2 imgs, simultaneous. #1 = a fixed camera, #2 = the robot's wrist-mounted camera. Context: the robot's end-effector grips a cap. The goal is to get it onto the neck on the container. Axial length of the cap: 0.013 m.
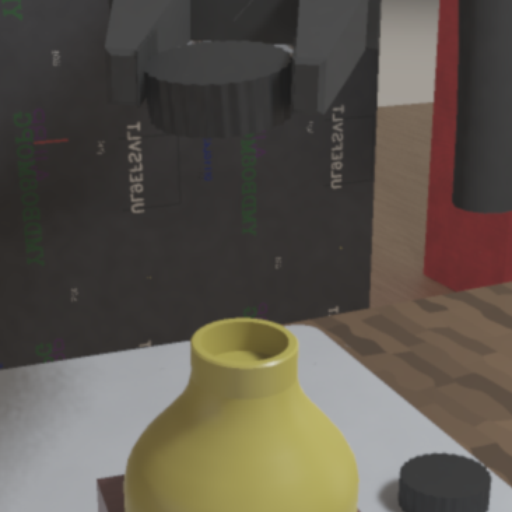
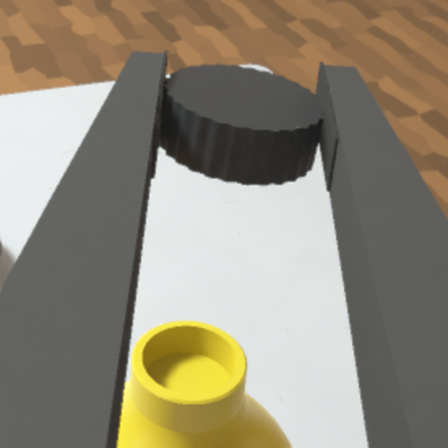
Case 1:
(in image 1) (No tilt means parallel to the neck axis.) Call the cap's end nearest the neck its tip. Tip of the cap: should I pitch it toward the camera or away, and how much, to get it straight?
Toward, 4°
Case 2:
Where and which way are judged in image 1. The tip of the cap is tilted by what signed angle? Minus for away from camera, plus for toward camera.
-4°
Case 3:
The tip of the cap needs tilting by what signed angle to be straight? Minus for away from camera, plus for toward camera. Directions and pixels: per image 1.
+4°
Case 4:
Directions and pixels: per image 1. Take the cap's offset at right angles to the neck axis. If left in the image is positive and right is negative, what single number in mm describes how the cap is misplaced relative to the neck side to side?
+6.4 mm
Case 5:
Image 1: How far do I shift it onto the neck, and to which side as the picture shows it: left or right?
6.4 mm to the right
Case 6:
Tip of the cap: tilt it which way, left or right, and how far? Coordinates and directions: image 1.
5° to the left
